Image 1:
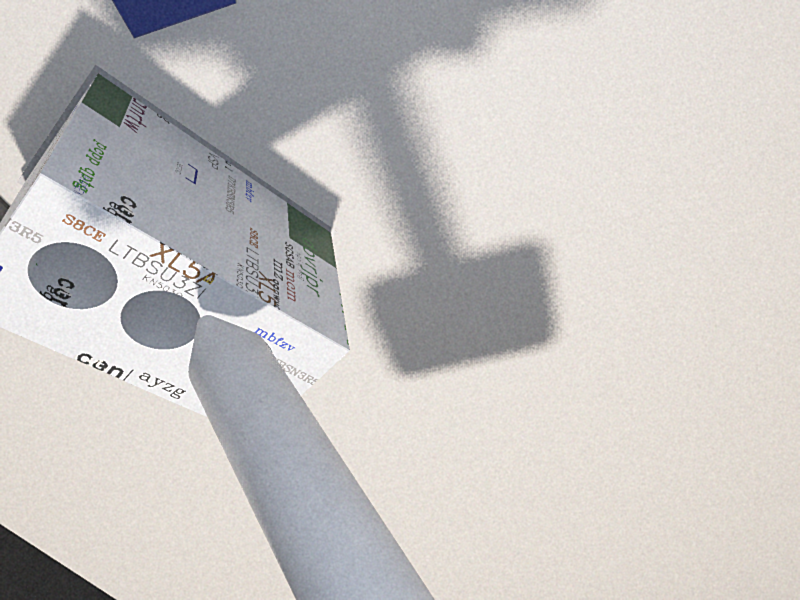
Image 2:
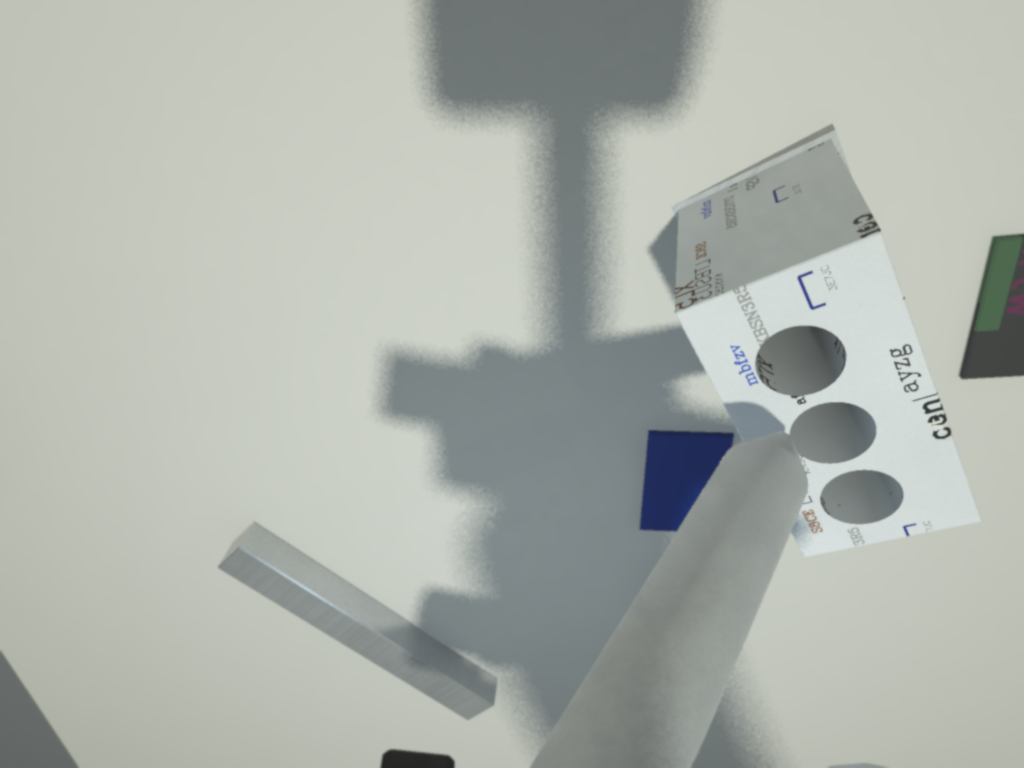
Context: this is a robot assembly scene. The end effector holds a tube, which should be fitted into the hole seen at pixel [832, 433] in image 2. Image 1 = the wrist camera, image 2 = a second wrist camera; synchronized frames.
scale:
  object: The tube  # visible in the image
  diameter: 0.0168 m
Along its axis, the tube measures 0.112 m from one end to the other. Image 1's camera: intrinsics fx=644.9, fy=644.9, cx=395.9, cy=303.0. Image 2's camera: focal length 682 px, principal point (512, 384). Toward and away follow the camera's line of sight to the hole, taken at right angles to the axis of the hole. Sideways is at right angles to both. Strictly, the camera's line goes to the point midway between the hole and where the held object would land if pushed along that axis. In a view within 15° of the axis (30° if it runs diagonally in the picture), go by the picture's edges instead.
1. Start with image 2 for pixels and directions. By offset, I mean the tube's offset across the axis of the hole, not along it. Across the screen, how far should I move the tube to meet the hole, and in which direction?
10 mm to the right
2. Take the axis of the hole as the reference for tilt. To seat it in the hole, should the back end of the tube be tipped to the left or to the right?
right
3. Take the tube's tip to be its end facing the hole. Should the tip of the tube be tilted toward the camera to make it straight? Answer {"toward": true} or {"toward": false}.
{"toward": true}
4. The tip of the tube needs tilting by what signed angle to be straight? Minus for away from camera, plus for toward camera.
+13°
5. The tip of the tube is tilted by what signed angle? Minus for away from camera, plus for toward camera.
-13°
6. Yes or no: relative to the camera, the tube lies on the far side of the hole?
No
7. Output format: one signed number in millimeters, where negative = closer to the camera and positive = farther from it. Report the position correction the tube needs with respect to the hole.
5
